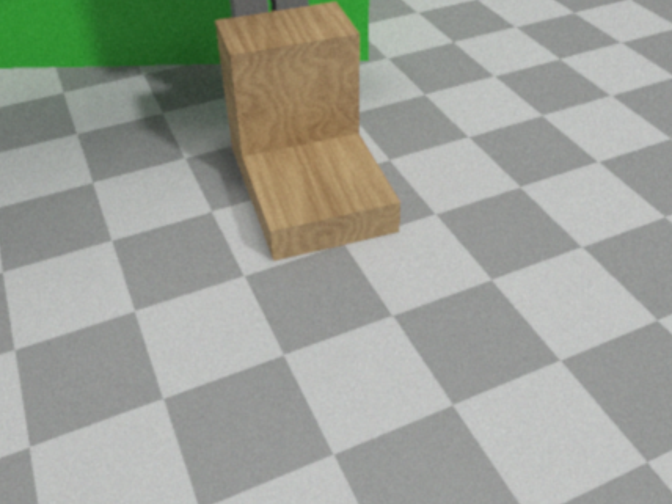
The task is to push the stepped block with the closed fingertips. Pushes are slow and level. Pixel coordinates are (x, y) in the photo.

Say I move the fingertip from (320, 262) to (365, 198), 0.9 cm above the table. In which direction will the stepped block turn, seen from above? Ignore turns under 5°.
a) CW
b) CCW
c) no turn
b
